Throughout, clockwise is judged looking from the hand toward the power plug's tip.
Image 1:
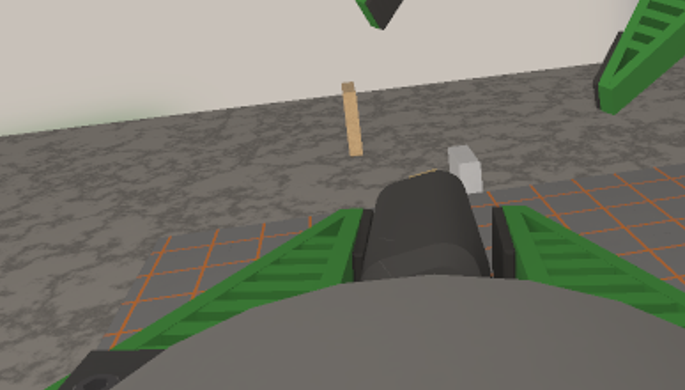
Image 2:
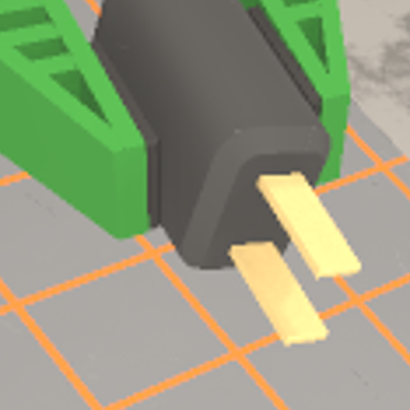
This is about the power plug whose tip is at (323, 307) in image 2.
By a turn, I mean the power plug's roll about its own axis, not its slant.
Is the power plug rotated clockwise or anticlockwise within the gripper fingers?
anticlockwise
